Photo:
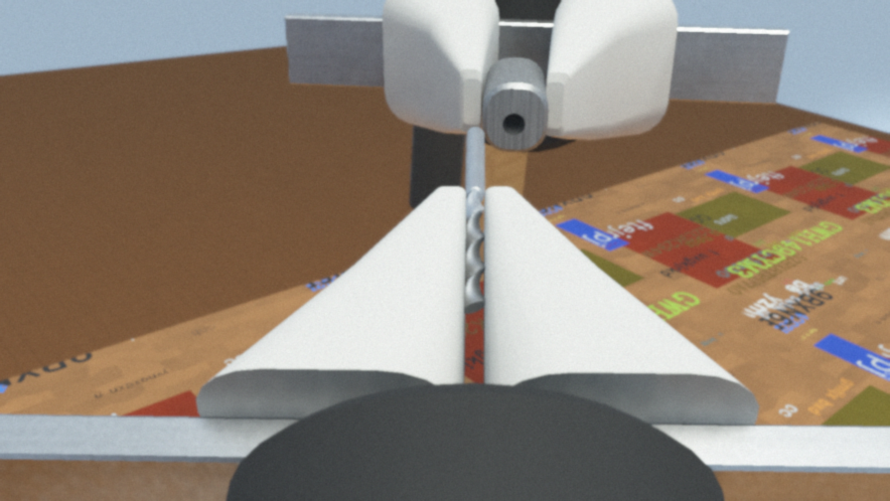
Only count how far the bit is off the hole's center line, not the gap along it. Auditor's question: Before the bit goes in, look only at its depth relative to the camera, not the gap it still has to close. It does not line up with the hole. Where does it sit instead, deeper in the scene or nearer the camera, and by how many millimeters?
Nearer the camera, 1 mm
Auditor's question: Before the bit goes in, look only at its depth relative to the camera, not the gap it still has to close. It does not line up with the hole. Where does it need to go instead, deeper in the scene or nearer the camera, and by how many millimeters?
Deeper in the scene, 1 mm
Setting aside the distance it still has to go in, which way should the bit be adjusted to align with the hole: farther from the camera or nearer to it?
Farther
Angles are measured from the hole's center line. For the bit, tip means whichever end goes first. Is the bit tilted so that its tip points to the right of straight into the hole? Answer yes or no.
no
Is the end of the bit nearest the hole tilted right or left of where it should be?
left
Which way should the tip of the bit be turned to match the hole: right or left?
Right
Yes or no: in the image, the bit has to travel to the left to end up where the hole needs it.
No
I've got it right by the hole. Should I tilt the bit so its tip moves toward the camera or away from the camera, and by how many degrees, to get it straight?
Tip away from the camera, 5.9°
